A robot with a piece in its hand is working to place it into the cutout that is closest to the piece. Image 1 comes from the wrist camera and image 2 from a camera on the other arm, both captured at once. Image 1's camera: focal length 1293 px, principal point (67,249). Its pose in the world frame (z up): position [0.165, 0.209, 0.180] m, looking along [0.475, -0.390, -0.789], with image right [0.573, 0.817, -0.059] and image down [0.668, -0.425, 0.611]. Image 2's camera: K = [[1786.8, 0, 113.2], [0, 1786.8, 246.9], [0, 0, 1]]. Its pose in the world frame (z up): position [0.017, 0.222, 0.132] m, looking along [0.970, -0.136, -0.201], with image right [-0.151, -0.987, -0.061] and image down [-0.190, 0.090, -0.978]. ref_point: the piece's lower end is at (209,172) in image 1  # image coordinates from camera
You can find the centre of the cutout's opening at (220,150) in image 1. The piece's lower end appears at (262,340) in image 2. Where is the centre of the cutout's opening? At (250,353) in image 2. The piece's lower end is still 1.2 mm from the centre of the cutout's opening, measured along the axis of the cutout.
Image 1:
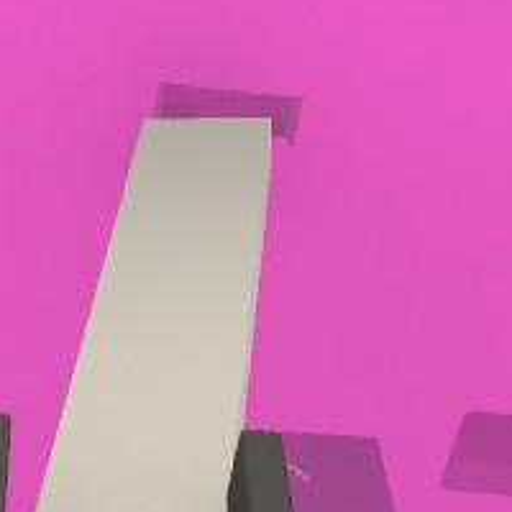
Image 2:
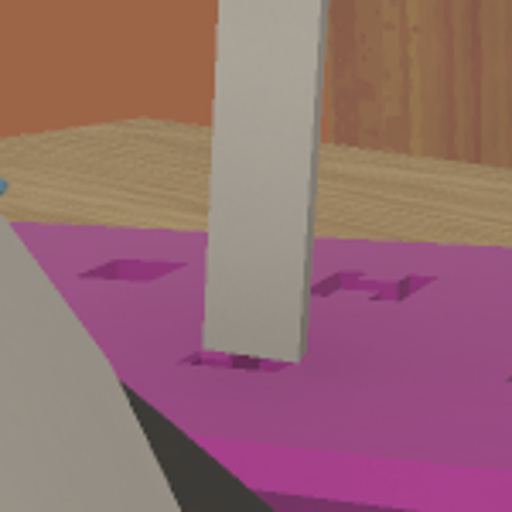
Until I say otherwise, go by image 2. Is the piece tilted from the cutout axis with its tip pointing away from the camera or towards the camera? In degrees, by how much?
5° away

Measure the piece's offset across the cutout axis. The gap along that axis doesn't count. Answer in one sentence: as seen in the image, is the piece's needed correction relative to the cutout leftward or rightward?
Its needed correction is leftward.

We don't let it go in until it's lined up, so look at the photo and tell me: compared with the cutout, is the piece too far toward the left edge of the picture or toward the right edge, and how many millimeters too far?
Toward the right edge, 2 mm

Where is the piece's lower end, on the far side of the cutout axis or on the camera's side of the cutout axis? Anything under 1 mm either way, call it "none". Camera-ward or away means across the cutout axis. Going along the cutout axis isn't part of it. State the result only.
Far side

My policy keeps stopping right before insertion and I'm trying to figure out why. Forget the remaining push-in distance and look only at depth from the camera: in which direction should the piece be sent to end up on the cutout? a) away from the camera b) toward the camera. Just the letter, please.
b

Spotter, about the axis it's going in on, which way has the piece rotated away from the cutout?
Counterclockwise

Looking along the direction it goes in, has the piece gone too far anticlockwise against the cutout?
Yes

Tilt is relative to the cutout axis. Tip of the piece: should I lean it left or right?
Right.
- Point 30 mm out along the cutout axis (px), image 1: (233,360)
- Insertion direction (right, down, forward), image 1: [0.06, -0.61, 0.79]
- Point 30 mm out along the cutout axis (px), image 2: (239,113)
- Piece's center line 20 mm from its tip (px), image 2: (271,185)
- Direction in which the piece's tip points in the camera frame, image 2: [-0.03, 0.95, 0.30]
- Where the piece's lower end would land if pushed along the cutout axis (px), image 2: (263,349)
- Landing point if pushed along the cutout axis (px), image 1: (209,165)

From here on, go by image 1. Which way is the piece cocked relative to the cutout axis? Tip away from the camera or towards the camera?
Away

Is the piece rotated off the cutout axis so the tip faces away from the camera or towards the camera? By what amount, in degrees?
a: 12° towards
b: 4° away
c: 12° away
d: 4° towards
b
